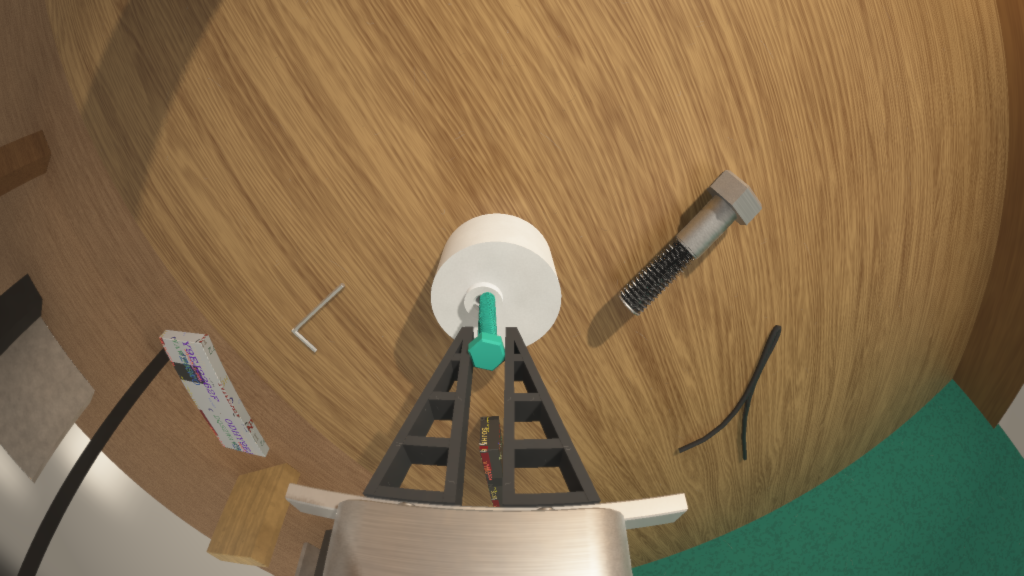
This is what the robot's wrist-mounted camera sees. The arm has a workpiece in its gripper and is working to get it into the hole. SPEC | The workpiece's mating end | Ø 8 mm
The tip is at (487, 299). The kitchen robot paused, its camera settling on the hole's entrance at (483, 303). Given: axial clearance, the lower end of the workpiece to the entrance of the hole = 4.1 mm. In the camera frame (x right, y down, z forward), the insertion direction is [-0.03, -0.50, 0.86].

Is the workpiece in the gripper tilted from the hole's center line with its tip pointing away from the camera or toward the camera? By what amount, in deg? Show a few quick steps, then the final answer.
Tip at (487, 299)
50 mm back along its center line: (487, 350)
If it were straight, that would be at (483, 367)
The difference has a component of 16.7 px toward the camera
At about 1.99 px/mm, that's 16.7 / 1.99 = 8.4 mm
Its tail end leans asin(8.4 / 50) = 10° that way, so its tip points away from the camera
Answer: away, 10 degrees

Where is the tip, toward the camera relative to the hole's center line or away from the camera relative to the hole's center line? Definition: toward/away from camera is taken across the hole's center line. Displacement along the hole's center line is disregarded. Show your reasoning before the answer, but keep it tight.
Tip at (487, 299), hole at (483, 303)
Gap along the axis ≈ 4.1 mm
Pushed straight in, it lands at (487, 294)
Its miss has a component of 8.8 px toward the camera
Scale that way ≈ 1.68 px/mm
Offset = 8.8 / 1.68 = 5.2 mm
Answer: toward

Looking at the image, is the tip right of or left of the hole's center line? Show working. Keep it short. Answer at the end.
Tip at (487, 299), hole at (483, 303)
Gap along the axis ≈ 4.1 mm
Pushed straight in, it lands at (487, 294)
Its miss has a component of 3.6 px right
Scale that way ≈ 1.98 px/mm
Offset = 3.6 / 1.98 = 1.8 mm
Answer: right

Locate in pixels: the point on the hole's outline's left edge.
(475, 302)

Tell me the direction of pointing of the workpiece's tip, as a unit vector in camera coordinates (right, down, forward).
[-0.06, -0.35, 0.93]

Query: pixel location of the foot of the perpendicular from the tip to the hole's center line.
(483, 307)
